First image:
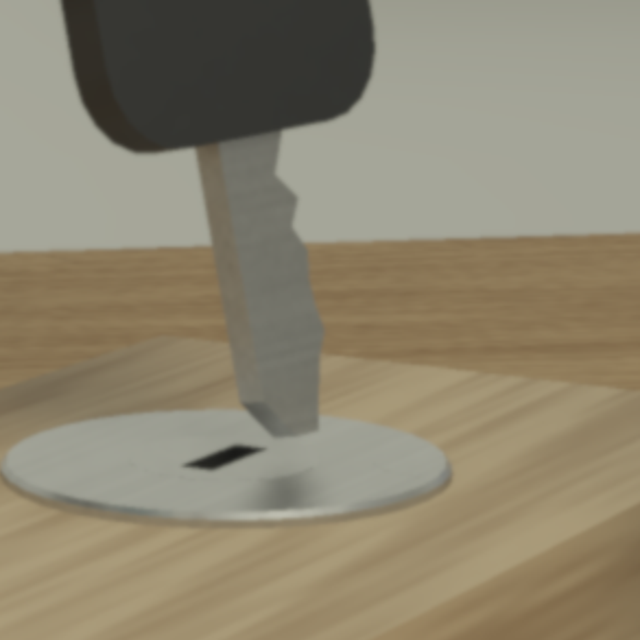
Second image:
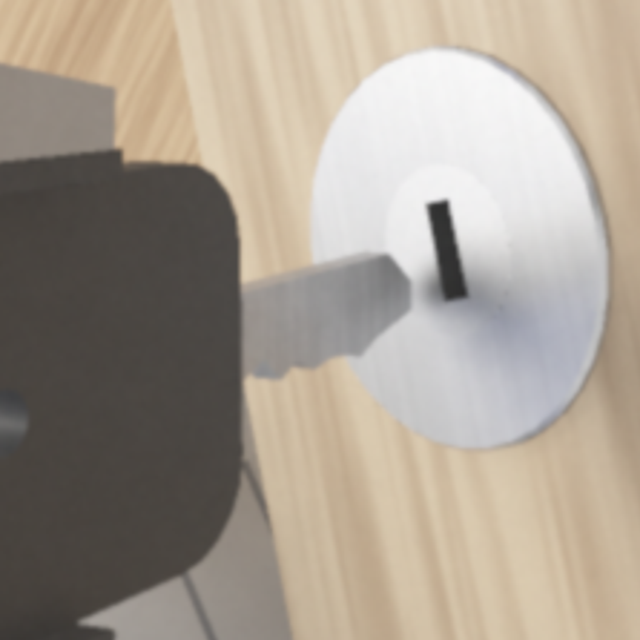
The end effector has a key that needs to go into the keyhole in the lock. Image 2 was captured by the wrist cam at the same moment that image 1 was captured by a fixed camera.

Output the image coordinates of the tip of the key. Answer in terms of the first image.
(296, 434)

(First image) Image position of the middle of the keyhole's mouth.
(224, 457)

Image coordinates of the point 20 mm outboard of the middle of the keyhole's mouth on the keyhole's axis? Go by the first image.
(222, 181)

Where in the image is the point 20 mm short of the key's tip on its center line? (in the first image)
(247, 157)

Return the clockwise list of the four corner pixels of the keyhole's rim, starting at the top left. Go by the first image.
(178, 466), (235, 444), (269, 449), (212, 471)

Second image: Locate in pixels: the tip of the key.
(399, 294)

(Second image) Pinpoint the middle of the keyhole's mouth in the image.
(447, 250)

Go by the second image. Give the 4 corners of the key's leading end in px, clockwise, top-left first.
(386, 279), (412, 281), (412, 309), (387, 307)

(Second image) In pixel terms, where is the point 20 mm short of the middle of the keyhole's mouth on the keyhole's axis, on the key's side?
(245, 296)

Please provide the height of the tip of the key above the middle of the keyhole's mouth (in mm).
1.7

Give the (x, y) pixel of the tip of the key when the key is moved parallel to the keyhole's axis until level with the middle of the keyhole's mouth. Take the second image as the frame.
(415, 290)

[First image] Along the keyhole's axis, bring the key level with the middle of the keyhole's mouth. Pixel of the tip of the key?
(296, 458)

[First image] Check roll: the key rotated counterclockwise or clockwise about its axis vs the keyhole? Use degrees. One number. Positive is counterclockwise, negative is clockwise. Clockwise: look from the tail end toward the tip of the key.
-14

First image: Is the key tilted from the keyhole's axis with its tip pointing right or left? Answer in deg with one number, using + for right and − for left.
10

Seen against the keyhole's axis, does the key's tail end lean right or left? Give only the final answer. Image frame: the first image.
left

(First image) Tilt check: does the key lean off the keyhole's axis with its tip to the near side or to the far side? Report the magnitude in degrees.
7° to the near side

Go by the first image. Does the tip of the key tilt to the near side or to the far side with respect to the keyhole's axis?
near side
